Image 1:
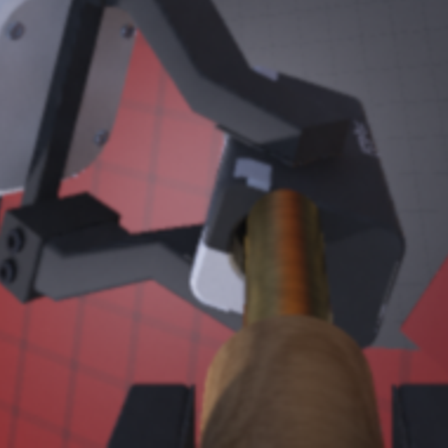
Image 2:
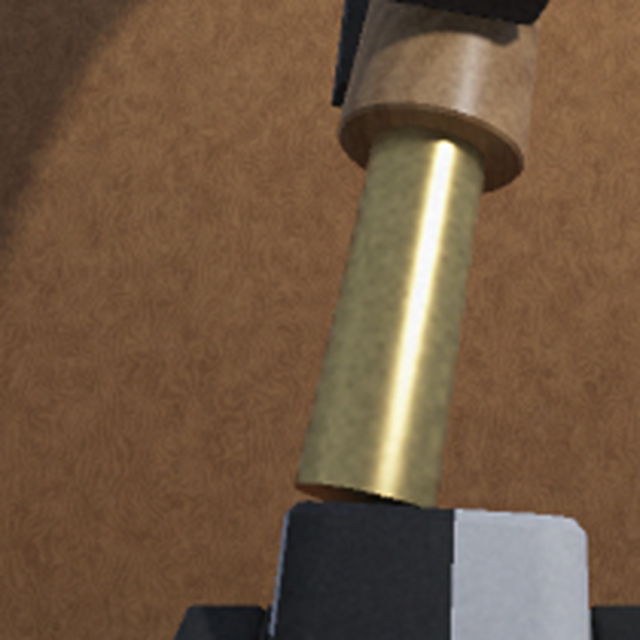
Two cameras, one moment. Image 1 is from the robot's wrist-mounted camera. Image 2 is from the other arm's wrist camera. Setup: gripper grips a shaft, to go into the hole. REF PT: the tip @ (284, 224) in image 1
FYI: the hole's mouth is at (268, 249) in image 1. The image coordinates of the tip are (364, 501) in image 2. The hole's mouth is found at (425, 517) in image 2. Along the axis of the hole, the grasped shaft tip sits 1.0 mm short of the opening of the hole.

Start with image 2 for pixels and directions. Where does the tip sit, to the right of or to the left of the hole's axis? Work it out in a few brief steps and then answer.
Tip at (364, 501), hole at (425, 517)
Gap along the axis ≈ 1.0 mm
Pushed straight in, it lands at (363, 514)
Its miss has a component of 61.9 px left
Scale that way ≈ 10.45 px/mm
Offset = 61.9 / 10.45 = 5.9 mm
Final answer: Left
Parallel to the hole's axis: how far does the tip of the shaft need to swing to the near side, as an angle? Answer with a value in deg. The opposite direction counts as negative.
-3
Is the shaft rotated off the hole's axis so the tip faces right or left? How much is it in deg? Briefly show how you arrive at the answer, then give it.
Tip at (364, 501)
50 mm back along its center line: (445, 65)
If it were straight, that would be at (402, 50)
The difference has a component of 43.6 px right
At about 7.64 px/mm, that's 43.6 / 7.64 = 5.7 mm
Its tail end leans asin(5.7 / 50) = 7° that way, so its tip points left
Final answer: 7° left
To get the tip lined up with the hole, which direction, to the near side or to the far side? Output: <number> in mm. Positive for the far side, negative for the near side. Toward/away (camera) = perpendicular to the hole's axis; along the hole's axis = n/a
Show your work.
Image 2: tip at (364, 501), hole at (425, 517)
Image 1: tip at (284, 224), hole at (268, 249)
Let g be the gap along the axis, d the offset away from image 2's camera, and s the offset to the right in image 2
s ≈ -5.9 mm
In image 2 it looks 0.9 mm out along the axis: 1.0 g - 0.06 d = 0.9
In image 1 it looks 2.8 mm across the axis (right is positive): 0.99 d - 0.14 s = 2.8
Solving: g = 1.0 mm, d = 2.0 mm
Final answer: -2.0
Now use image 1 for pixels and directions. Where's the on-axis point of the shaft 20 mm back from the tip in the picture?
(286, 299)
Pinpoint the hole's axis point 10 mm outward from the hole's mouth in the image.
(266, 279)
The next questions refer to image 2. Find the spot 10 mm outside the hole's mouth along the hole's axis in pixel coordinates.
(431, 400)
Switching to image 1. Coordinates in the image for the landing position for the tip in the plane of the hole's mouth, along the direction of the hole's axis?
(284, 221)
